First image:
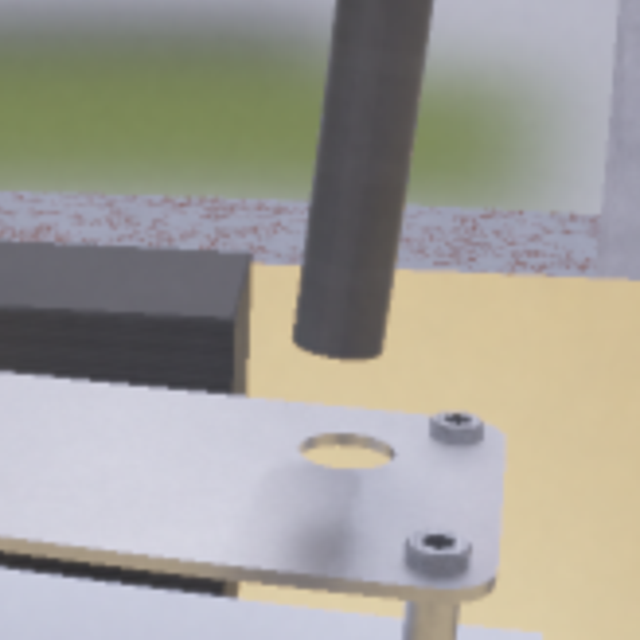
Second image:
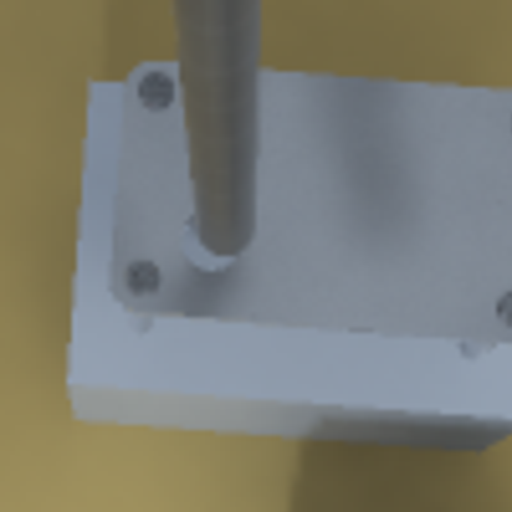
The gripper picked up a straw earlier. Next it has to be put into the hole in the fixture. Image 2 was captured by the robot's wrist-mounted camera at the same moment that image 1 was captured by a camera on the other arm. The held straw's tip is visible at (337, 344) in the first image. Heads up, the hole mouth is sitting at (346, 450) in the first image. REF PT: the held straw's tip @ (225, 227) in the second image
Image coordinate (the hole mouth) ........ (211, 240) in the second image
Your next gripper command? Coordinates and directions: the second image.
Tilt the straw's tail end 5° to the right, pivoting on its tip. Shift the straw 1.9 mm to the left and 0.6 mm away from the viewer. Then slide it straight in.
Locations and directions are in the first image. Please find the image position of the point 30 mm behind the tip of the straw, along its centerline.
(377, 55)
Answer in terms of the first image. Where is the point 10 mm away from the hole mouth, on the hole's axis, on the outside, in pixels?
(352, 359)
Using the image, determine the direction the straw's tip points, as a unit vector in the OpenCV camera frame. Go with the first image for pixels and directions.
[-0.10, 0.94, 0.33]
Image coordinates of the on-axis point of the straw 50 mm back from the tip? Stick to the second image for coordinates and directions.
(220, 109)
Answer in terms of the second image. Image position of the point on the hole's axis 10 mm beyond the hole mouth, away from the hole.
(214, 222)
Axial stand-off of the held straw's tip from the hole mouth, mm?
11.2 mm
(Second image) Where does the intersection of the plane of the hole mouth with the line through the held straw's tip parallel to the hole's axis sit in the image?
(221, 246)
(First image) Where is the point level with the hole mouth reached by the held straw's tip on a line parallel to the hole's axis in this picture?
(331, 445)
